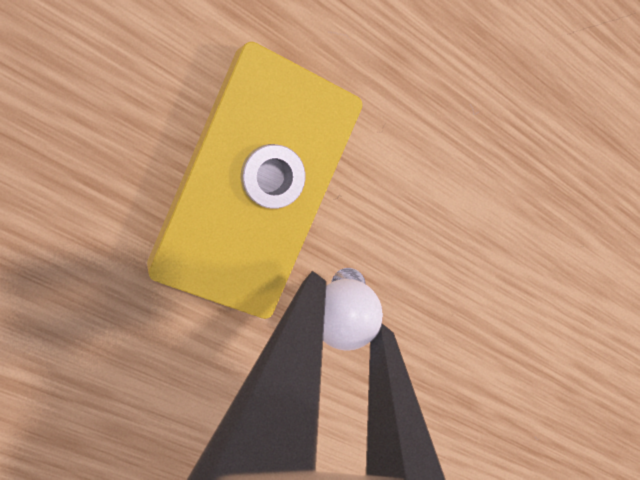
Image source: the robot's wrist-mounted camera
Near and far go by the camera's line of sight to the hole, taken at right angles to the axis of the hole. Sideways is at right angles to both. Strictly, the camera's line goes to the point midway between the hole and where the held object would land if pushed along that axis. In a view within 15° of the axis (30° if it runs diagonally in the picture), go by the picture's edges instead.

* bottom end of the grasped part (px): (348, 282)
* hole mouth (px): (275, 176)
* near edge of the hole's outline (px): (258, 167)
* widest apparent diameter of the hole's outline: 38 px
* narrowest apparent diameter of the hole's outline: 36 px
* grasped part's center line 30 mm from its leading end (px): (346, 321)
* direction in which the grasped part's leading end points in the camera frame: [0.06, -0.31, 0.95]
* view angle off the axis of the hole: 14 deg
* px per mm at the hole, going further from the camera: 2.8
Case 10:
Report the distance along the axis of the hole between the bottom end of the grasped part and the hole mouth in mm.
Hard to tell when looking along the axis: about 2 to 23 mm. A side view would help.
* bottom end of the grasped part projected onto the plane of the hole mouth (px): (331, 271)
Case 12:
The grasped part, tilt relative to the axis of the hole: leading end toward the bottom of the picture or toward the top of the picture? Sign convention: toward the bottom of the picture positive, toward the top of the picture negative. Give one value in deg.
-17
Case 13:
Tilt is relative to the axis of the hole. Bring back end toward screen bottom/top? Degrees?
Toward screen top, 17°
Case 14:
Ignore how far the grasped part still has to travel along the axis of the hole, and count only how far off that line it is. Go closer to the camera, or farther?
Closer.
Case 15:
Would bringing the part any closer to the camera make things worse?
No
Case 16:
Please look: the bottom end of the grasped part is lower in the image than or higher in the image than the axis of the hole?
lower
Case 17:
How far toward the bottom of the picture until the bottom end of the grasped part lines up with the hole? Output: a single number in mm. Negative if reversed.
-20.4
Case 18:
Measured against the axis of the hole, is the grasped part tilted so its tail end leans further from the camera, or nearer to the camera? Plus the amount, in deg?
nearer, 15 deg
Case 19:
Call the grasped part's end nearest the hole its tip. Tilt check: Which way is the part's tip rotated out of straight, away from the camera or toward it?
The tip is rotated 15° away from the camera.
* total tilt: 23 deg
